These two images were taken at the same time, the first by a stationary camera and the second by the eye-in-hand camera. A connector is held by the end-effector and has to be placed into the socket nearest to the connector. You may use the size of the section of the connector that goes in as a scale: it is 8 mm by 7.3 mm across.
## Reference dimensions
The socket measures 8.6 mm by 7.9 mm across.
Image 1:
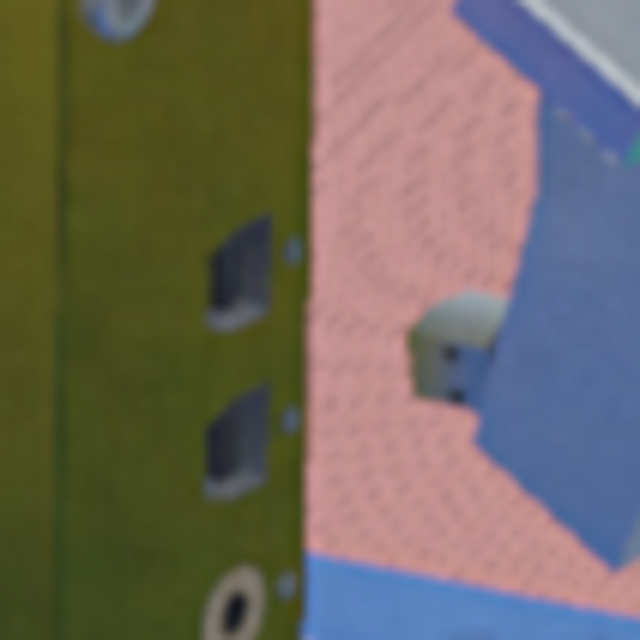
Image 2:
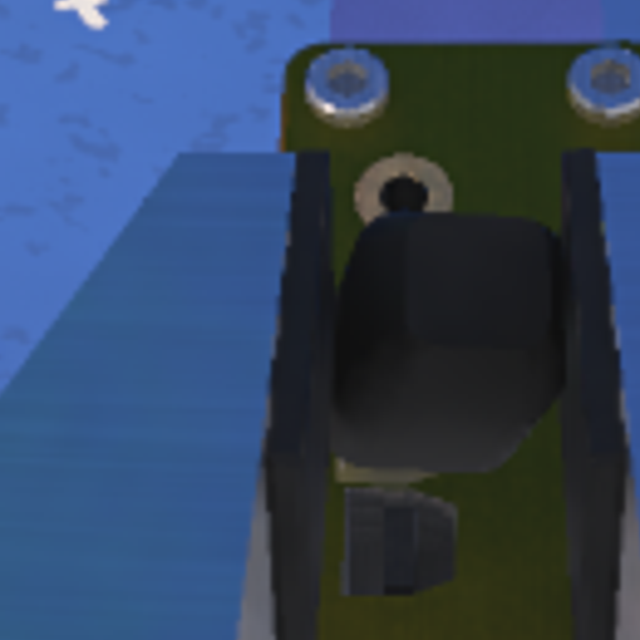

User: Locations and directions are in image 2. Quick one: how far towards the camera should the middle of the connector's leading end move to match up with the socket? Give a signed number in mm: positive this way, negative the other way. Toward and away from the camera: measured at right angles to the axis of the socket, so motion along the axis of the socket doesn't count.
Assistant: 0.2
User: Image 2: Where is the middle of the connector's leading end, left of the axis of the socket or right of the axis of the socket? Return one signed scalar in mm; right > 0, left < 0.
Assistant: 0.0
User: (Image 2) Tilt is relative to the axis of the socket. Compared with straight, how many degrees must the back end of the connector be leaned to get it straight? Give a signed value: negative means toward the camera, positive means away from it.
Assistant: +11°
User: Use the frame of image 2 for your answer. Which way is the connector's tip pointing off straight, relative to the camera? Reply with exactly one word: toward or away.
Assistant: away
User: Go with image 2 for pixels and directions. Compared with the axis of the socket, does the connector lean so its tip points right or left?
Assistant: Left
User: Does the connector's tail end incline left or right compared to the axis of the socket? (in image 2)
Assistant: Right
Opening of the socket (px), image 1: (239, 276)
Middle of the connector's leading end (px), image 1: (438, 351)
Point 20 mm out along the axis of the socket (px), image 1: (434, 346)
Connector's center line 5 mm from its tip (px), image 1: (481, 360)
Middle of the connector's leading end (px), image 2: (394, 427)
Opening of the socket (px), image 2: (399, 541)
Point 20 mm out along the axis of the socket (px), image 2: (393, 432)
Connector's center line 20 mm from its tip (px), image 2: (439, 348)
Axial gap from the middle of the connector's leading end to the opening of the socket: 20.4 mm
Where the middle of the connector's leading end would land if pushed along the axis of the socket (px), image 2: (399, 538)
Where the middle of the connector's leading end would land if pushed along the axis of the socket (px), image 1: (239, 279)
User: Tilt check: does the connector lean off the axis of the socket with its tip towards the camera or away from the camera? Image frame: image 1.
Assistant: Away
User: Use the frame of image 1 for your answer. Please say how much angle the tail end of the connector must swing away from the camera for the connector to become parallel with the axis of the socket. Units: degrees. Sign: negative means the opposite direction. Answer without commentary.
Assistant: 13
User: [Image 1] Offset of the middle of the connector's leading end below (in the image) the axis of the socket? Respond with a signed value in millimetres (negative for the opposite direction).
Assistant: 0.2
